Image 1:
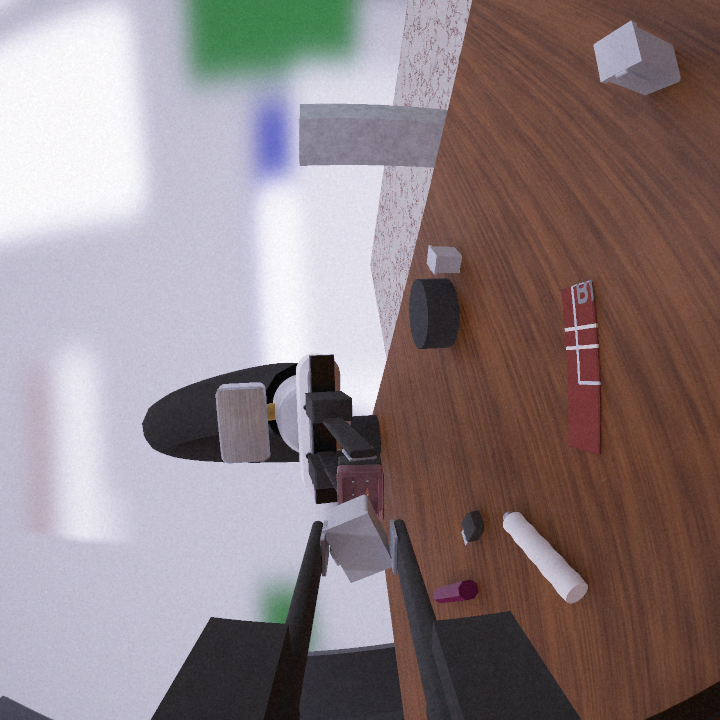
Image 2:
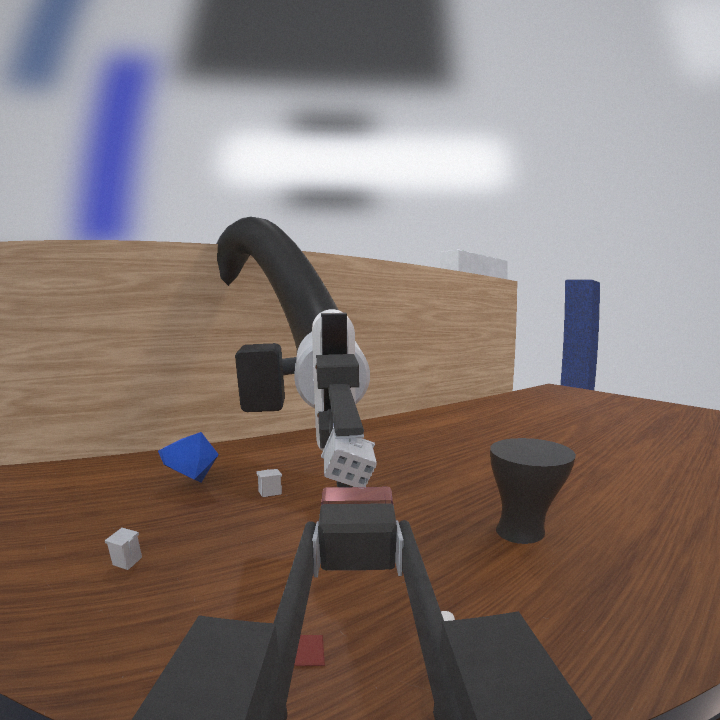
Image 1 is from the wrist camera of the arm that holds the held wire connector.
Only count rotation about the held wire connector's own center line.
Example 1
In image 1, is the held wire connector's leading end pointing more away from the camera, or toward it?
Away
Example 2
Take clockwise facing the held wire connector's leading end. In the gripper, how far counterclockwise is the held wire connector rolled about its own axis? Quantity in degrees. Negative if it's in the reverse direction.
-24
